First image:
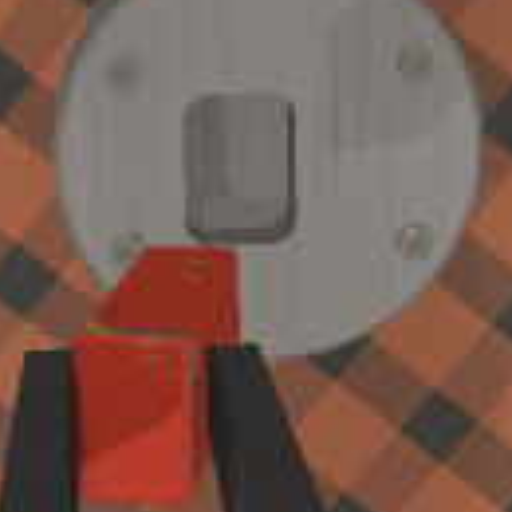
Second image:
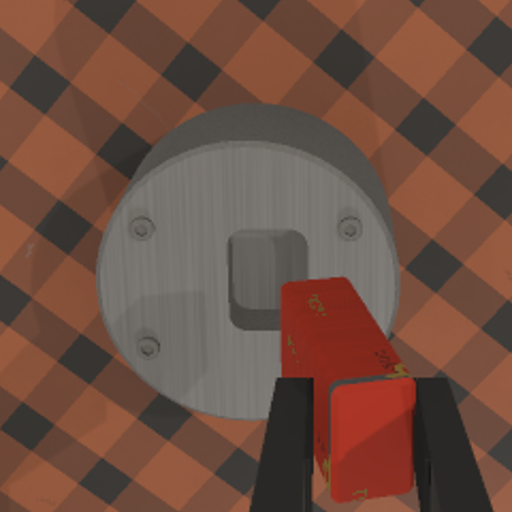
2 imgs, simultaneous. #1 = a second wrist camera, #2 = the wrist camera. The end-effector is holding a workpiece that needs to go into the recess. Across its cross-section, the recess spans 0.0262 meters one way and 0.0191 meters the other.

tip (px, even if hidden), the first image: [191, 316]
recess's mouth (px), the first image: [240, 170]
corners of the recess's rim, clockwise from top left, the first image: [182, 95], [295, 92], [296, 243], [185, 246]
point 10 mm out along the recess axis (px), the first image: [246, 182]
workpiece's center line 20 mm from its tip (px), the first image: [166, 361]
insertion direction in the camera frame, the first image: [0.02, -0.21, 0.98]
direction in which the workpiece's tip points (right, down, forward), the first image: [0.25, -0.22, 0.94]
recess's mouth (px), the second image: [268, 280]
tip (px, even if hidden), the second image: [314, 327]
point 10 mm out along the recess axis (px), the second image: [265, 298]
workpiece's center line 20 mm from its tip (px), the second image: [339, 376]
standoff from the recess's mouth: 48 mm
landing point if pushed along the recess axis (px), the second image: [317, 236]
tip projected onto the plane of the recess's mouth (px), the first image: [172, 236]

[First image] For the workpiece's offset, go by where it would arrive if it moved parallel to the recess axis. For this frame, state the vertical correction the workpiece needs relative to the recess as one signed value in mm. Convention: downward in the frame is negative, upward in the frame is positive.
+12 mm

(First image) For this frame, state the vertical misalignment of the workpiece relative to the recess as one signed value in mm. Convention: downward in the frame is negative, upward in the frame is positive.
-12 mm

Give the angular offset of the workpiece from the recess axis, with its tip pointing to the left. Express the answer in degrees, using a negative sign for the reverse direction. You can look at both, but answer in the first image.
-14

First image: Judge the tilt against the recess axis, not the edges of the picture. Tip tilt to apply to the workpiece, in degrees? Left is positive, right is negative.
+14°
